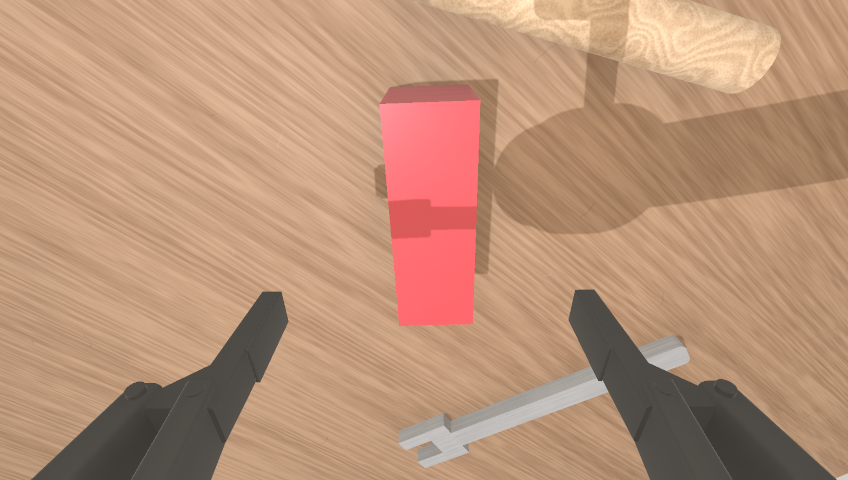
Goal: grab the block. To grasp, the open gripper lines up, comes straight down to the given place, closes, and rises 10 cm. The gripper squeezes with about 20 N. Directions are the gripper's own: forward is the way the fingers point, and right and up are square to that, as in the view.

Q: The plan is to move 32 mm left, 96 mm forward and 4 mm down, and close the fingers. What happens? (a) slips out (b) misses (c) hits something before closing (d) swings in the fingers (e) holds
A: c

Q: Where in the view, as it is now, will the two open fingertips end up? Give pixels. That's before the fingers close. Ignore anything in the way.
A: (285, 207) and (460, 206)
